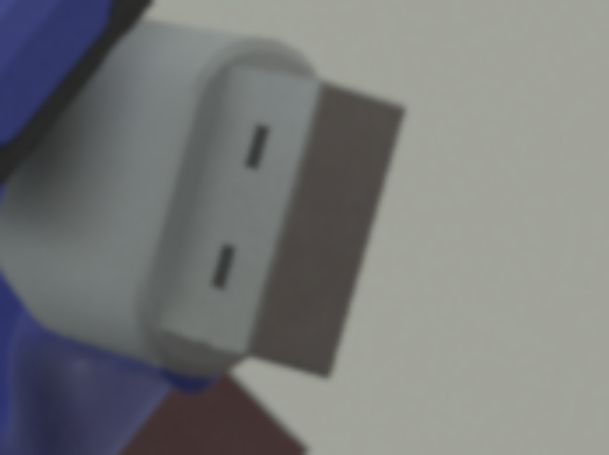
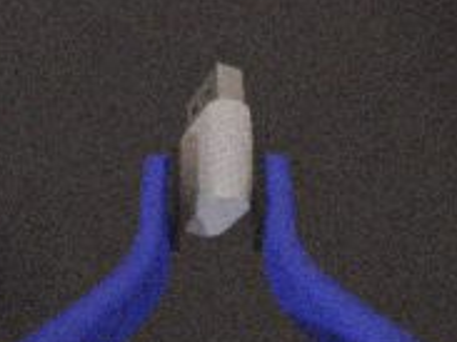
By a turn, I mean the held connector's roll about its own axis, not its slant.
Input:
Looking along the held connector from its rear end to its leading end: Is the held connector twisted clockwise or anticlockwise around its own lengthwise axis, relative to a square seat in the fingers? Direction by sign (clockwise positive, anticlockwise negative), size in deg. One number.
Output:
+26.0

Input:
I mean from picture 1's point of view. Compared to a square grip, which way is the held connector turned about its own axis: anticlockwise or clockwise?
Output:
anticlockwise

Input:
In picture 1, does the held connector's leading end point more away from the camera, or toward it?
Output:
toward

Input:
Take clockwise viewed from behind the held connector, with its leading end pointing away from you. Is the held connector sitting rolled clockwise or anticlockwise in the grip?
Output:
clockwise

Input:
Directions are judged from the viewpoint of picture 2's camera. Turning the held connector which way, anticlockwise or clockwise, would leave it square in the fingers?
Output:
anticlockwise
